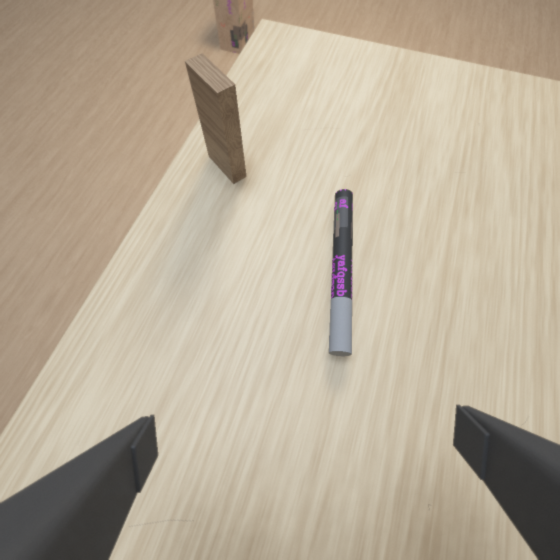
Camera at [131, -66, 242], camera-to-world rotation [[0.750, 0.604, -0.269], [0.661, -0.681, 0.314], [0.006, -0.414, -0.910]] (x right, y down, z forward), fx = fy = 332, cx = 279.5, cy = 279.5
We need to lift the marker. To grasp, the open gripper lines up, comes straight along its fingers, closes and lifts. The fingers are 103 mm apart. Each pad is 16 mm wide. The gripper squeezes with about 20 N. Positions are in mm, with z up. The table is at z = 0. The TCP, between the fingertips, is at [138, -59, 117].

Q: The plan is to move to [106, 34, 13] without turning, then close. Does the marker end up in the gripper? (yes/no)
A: yes

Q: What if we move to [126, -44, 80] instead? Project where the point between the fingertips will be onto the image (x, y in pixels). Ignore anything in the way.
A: [300, 385]

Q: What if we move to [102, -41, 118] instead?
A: [264, 323]

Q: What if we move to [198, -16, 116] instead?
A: [521, 453]

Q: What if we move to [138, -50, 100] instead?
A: [317, 411]

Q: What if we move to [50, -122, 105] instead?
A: [26, 398]

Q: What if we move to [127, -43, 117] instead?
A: [308, 371]

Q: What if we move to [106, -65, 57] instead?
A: [243, 396]

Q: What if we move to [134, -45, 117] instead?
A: [320, 389]
